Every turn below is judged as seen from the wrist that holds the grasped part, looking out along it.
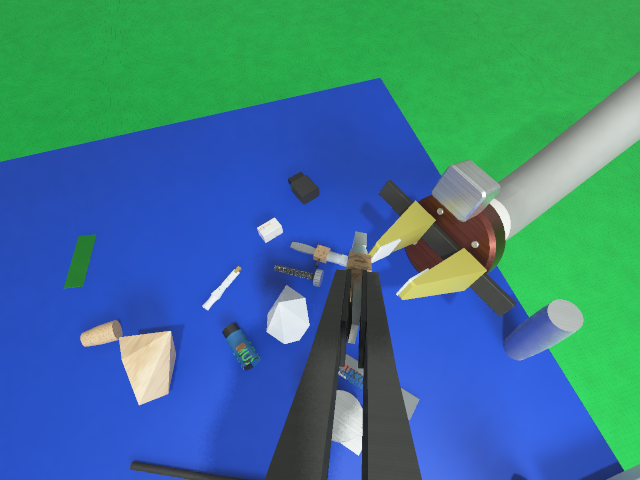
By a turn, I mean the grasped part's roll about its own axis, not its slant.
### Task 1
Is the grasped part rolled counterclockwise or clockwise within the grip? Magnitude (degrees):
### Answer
7° clockwise
